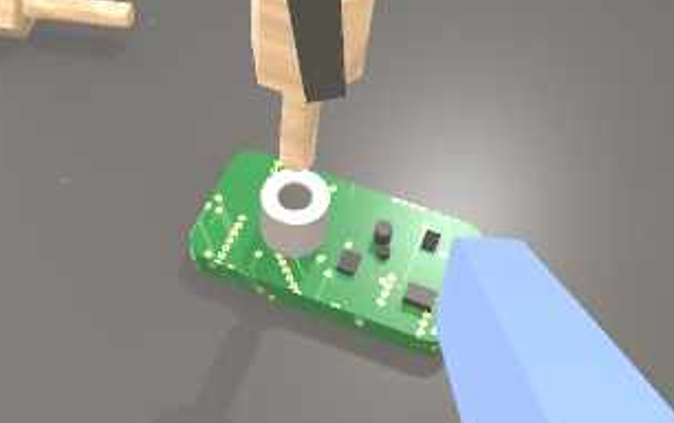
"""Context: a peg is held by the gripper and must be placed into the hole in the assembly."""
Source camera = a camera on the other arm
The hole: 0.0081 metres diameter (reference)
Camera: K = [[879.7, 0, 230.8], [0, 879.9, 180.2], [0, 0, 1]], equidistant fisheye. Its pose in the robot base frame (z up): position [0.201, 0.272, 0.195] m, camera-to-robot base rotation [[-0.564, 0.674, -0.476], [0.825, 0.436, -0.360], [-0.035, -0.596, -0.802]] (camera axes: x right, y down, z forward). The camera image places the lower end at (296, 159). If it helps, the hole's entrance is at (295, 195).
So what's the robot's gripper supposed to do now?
Swing the peg's top 4 degrees farther from the camera, pivoting on its lower end. Then push it straight in.
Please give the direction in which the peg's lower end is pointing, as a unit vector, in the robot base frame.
[-0.05, -0.06, -1.00]
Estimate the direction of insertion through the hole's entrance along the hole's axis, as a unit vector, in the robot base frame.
[0.00, 0.00, -1.00]
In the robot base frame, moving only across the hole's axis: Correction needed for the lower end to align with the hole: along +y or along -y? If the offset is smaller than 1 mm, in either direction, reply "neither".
neither
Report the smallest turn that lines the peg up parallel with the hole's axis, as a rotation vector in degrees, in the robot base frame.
[4, -3, 0]
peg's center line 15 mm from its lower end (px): (299, 120)
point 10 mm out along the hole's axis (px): (296, 170)
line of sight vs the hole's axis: 36 degrees
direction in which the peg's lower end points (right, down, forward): [0.01, 0.53, 0.85]
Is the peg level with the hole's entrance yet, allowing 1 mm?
no
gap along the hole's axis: 14.2 mm
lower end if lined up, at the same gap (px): (296, 159)
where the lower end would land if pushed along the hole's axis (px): (294, 195)
